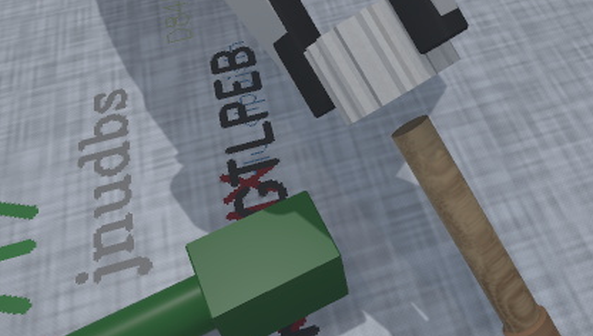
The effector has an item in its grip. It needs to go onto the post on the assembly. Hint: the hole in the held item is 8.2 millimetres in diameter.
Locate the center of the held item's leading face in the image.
(404, 92)

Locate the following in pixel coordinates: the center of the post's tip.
(409, 126)

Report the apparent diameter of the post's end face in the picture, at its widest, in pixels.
42 px

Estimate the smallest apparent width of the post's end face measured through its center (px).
9 px

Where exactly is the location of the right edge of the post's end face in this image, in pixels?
(427, 115)

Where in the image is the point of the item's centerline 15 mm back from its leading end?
(364, 24)

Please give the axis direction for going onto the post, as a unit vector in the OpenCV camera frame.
[0.50, 0.85, 0.17]

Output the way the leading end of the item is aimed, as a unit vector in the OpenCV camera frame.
[0.51, 0.86, 0.01]

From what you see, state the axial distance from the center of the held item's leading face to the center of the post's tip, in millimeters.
5.4 mm

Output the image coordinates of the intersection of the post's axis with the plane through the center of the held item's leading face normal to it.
(395, 101)

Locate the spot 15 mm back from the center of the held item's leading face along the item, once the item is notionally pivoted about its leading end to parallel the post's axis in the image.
(364, 24)

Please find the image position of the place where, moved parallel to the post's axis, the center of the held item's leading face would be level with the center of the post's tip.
(418, 116)

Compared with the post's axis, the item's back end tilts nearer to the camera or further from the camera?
Further

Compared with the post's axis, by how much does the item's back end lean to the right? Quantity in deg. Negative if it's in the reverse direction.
0

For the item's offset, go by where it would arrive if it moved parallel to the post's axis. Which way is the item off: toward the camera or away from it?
Away from the camera, 3.8 mm.

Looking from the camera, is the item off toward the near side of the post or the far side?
Far side
